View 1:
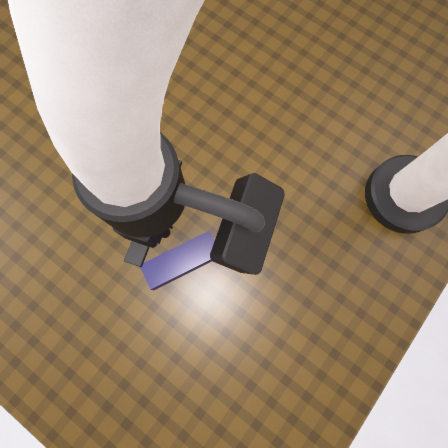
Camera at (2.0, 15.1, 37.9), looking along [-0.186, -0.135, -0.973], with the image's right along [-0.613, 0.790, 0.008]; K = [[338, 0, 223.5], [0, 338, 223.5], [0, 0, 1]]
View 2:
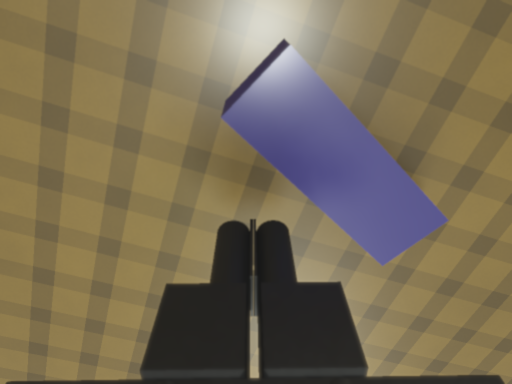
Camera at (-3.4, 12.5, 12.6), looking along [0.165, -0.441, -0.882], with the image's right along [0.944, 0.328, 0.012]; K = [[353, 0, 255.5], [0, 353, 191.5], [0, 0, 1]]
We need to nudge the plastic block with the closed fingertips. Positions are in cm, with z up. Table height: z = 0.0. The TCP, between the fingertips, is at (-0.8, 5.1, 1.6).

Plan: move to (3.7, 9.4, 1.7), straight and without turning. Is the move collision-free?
No

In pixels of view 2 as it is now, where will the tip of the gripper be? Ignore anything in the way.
(415, 175)

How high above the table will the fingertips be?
1.7 cm
